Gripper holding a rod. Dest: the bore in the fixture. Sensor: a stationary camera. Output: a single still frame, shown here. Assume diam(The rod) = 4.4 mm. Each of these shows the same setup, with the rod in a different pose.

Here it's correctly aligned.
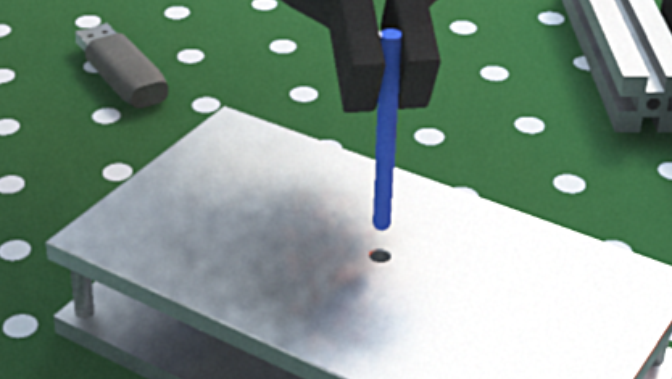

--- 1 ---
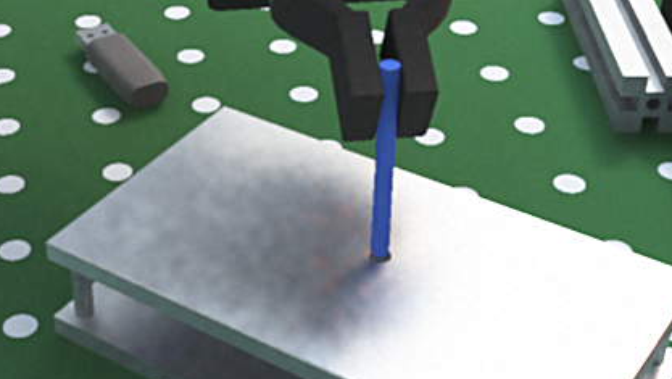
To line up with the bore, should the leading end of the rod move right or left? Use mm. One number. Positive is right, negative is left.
0
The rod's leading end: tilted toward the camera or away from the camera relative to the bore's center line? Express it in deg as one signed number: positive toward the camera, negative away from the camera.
0.3
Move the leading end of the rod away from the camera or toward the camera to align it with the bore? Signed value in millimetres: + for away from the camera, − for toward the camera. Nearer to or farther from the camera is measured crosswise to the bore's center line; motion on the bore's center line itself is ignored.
0
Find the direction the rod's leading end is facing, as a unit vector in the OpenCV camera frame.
[0.02, 0.86, 0.52]
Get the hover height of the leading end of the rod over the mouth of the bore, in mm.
0 mm

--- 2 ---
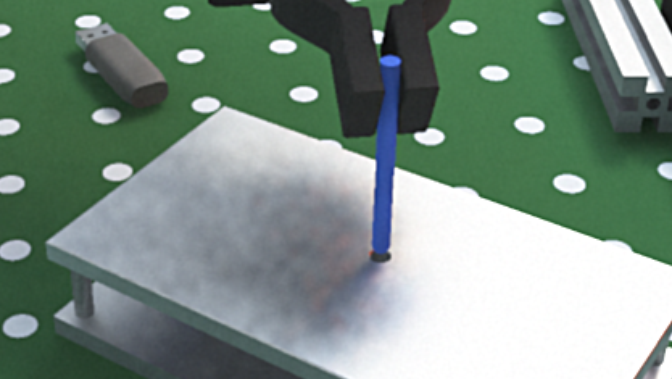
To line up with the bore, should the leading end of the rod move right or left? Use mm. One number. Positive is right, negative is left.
0
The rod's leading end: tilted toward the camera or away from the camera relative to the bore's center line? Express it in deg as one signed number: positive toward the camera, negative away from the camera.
0.0
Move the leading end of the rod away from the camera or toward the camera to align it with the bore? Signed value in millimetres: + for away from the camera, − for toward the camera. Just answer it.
0
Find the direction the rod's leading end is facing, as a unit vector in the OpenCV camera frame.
[0.03, 0.85, 0.52]
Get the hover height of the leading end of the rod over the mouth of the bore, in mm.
1 mm

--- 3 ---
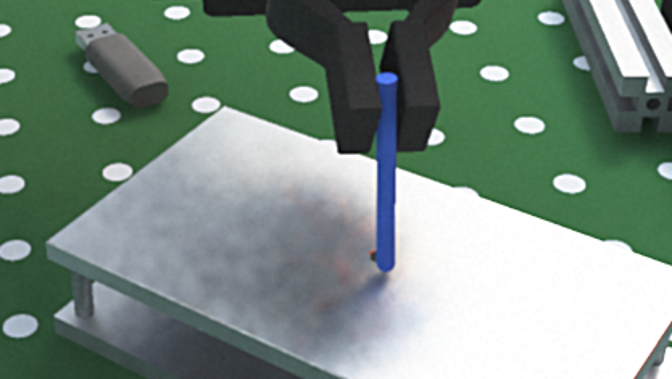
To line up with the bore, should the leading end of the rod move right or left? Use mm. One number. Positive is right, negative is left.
-1
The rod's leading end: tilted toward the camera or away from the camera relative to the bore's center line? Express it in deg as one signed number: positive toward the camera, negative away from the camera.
-0.4
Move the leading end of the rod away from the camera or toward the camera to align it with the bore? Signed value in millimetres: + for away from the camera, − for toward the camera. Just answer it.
6
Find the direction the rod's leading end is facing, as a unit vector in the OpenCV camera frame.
[0.07, 0.85, 0.52]
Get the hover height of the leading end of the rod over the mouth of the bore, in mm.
1 mm
